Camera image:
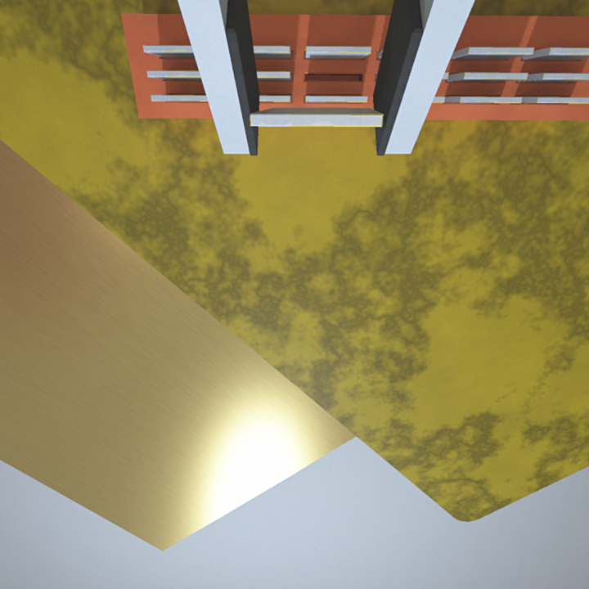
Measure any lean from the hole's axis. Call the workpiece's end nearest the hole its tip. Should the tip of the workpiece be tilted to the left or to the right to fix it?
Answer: The tip should be tilted to the left.
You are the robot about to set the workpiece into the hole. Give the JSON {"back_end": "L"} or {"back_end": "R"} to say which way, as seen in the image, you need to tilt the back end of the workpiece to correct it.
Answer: {"back_end": "R"}
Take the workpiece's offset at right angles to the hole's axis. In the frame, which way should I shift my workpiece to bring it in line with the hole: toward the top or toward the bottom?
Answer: top
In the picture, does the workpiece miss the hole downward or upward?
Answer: It misses downward in the picture.
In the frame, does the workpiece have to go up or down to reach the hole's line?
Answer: It has to go up in the frame.
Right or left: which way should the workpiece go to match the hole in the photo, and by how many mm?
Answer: Right, 8.6 mm
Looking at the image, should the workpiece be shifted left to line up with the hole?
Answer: No
